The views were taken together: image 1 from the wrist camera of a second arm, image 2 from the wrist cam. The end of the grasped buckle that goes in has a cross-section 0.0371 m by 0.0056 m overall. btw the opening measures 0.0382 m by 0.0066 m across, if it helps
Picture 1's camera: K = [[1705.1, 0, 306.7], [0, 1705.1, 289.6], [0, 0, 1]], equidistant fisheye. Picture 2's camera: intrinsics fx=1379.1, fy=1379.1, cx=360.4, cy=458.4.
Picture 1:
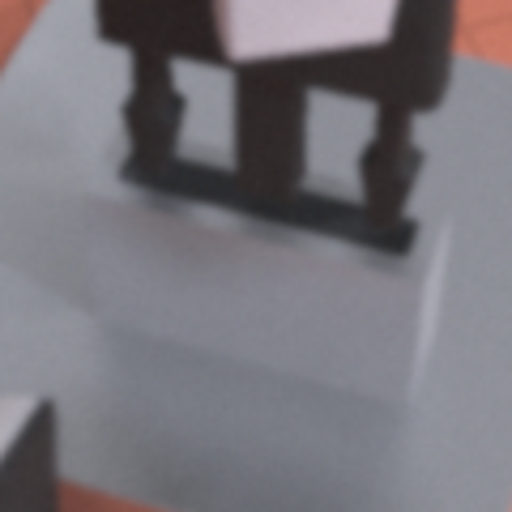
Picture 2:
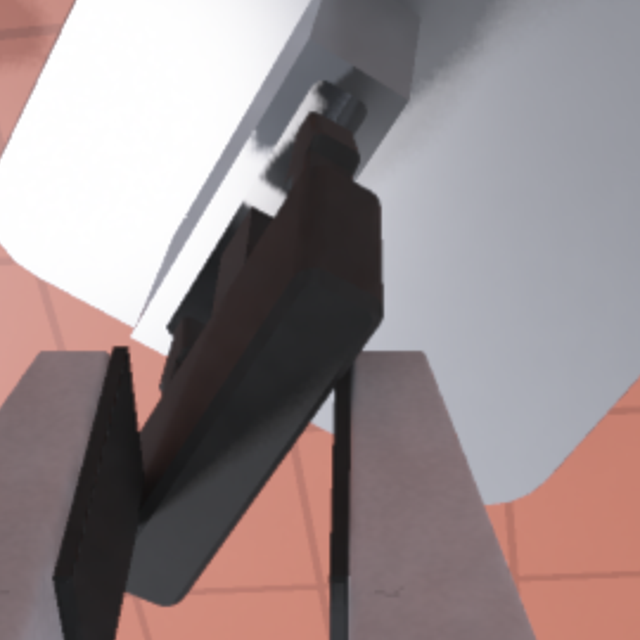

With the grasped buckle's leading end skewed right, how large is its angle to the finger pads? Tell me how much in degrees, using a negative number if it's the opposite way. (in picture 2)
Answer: 0

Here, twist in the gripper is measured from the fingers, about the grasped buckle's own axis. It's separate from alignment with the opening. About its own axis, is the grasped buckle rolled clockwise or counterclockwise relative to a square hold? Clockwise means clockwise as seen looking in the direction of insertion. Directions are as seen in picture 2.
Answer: clockwise

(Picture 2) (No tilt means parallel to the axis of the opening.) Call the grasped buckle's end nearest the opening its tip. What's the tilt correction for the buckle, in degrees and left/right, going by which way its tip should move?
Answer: 5° right

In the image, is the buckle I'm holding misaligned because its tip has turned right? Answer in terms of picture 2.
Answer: No

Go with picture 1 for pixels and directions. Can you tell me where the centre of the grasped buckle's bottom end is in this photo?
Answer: (270, 185)

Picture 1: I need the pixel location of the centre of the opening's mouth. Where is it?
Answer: (266, 200)

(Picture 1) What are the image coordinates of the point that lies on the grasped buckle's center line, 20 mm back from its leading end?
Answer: (271, 58)

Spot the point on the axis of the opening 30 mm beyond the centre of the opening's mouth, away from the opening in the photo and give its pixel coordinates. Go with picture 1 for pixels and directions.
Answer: (268, 21)

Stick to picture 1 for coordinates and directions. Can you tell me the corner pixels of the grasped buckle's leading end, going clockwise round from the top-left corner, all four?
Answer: (151, 140), (408, 201), (396, 232), (134, 169)

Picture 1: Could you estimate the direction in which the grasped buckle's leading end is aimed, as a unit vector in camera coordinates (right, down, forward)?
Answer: [-0.02, 0.68, 0.74]

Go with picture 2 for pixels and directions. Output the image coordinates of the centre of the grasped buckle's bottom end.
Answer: (258, 240)

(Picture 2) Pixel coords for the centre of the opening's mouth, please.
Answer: (260, 226)

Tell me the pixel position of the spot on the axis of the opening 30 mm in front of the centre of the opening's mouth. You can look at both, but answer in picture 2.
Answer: (217, 368)

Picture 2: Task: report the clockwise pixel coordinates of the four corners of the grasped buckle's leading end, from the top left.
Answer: (310, 108), (355, 133), (212, 357), (170, 337)

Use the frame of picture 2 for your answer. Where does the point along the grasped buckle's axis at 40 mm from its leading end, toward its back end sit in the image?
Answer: (232, 454)

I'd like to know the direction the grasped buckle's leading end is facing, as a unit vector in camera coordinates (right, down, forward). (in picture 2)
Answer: [0.00, -0.61, 0.79]

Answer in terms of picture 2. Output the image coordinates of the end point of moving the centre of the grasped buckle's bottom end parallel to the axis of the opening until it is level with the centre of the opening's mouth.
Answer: (261, 230)

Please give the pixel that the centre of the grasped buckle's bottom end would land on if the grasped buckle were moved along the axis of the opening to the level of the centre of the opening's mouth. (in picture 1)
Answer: (270, 198)
